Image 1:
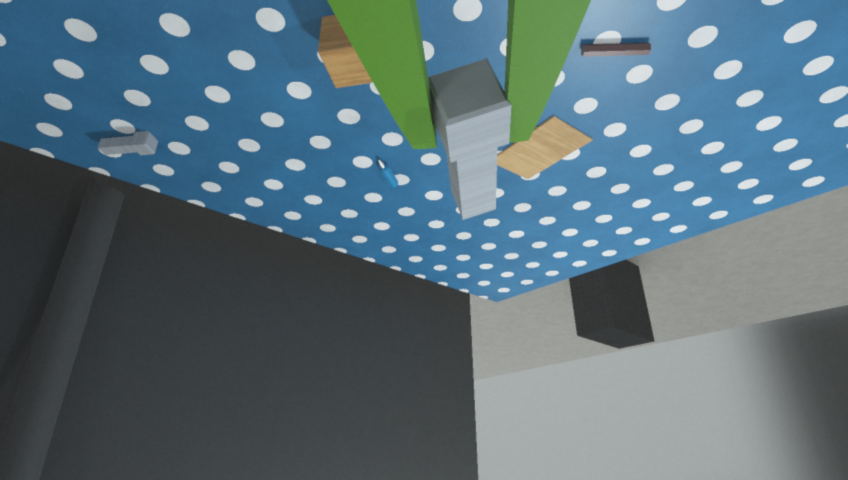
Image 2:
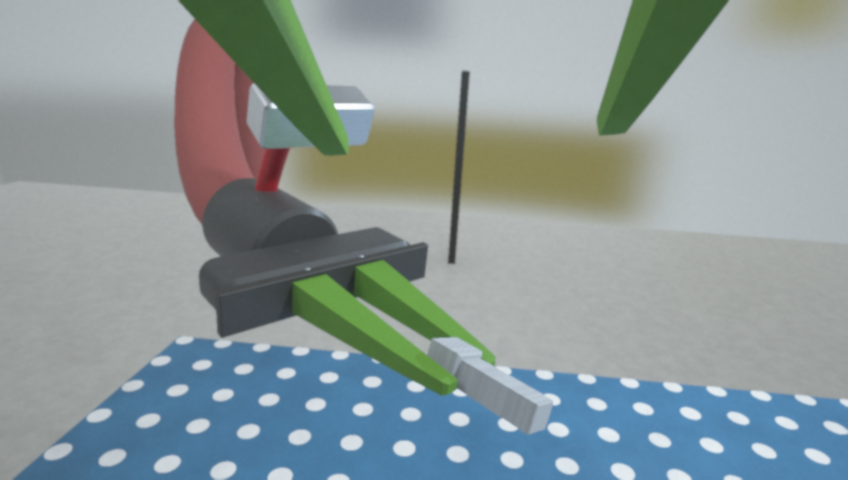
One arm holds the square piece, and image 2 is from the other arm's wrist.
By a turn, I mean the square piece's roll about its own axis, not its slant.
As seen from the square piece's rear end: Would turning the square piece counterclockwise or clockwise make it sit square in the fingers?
Clockwise

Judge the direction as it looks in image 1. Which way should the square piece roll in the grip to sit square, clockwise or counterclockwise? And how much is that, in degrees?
16.9° clockwise

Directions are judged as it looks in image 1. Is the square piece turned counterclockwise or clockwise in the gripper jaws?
Counterclockwise

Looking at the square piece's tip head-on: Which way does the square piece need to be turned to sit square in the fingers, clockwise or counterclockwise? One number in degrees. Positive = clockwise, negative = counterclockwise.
-16.9
